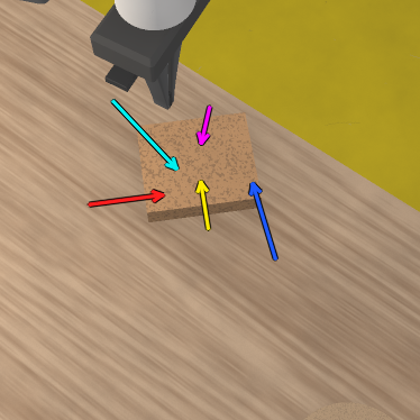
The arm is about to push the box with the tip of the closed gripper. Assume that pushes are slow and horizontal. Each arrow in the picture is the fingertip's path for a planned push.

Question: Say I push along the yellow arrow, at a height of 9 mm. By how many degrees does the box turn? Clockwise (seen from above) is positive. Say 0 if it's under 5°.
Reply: 0

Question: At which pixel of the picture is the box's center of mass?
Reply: (197, 166)

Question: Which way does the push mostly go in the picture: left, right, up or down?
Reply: up

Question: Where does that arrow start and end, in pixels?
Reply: From (208, 228) to (200, 182)
